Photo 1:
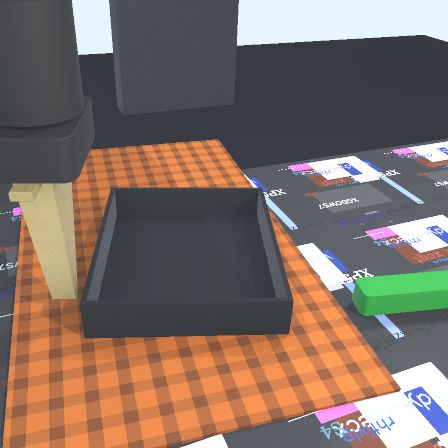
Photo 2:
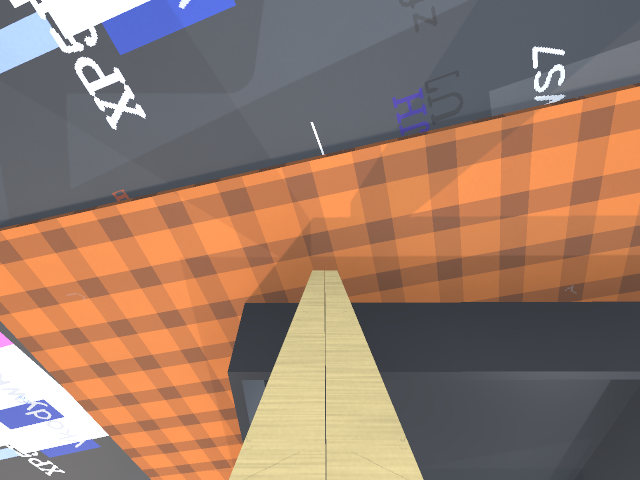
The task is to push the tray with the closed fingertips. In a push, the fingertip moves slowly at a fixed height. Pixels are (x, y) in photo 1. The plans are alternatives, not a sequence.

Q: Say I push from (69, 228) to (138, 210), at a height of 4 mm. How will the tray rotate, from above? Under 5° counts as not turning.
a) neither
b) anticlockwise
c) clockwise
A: c

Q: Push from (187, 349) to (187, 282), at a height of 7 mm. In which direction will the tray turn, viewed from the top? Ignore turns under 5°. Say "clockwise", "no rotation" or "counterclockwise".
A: no rotation

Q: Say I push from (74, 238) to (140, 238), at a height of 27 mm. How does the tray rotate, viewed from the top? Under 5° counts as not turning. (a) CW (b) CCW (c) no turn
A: c

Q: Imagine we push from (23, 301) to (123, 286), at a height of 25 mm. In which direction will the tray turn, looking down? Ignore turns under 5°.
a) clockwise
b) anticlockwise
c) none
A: b

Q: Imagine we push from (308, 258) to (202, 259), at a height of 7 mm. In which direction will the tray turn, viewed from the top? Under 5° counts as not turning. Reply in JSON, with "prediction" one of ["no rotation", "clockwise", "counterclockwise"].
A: {"prediction": "no rotation"}

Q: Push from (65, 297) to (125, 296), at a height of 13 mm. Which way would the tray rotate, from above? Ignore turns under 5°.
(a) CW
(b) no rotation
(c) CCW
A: c
